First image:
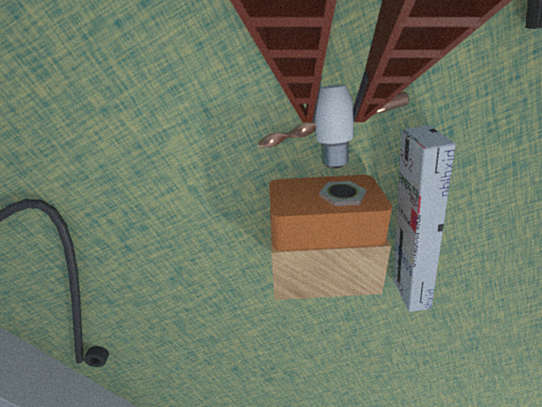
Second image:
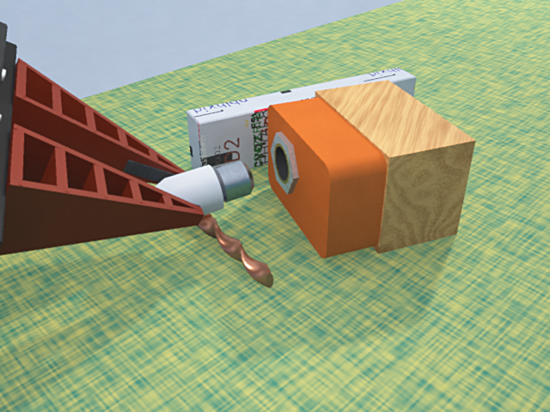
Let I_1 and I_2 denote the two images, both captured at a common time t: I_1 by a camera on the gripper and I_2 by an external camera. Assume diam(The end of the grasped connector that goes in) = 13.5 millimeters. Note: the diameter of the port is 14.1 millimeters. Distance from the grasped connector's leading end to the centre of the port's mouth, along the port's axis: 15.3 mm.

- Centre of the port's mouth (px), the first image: x=342, y=191
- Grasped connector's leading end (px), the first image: x=335, y=165
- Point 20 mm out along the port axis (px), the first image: x=345, y=156
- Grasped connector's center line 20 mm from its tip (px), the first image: x=334, y=126
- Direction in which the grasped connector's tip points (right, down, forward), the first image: [0.12, 0.89, 0.44]
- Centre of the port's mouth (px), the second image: x=281, y=163
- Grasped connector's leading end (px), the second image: x=249, y=176
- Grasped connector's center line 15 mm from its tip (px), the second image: x=212, y=187
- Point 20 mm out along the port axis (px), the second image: x=233, y=172
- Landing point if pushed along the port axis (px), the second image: x=286, y=169
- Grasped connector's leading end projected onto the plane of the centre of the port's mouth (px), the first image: x=333, y=191

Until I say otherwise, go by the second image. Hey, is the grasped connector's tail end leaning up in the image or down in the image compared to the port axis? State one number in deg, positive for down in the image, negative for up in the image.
6

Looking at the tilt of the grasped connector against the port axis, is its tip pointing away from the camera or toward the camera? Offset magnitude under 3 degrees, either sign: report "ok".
ok

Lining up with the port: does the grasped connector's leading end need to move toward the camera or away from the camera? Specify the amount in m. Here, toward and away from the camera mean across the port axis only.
Away, 0.0042 m

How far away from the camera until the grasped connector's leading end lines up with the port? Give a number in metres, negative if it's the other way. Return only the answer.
0.0042

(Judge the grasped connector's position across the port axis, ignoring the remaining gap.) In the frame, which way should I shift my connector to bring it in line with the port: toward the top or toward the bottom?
top

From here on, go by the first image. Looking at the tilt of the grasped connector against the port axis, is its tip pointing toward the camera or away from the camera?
Toward

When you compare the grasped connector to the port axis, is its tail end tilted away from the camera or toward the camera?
Away

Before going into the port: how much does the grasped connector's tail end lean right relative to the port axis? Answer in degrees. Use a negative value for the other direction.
-5
